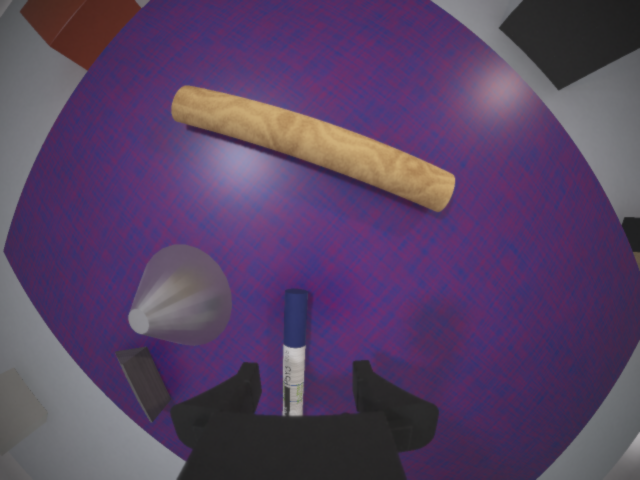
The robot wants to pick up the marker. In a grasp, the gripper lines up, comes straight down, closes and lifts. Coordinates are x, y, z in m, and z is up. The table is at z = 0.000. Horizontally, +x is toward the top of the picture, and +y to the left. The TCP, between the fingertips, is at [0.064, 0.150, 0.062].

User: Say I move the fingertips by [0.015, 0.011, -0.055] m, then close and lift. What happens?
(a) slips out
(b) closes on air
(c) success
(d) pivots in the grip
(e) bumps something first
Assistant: c

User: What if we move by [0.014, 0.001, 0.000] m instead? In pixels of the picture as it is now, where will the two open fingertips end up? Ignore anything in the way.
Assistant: [256, 356] and [351, 354]

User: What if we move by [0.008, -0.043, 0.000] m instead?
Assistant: [338, 366] and [428, 357]

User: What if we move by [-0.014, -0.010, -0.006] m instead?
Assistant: [280, 393] and [367, 390]

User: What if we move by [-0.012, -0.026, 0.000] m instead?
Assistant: [306, 396] and [395, 390]

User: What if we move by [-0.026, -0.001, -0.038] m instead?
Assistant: [274, 383] and [347, 381]

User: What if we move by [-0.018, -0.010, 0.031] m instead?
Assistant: [272, 439] and [377, 435]

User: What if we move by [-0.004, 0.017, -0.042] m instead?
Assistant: [249, 352] and [321, 351]

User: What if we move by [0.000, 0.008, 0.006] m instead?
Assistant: [244, 383] and [339, 383]
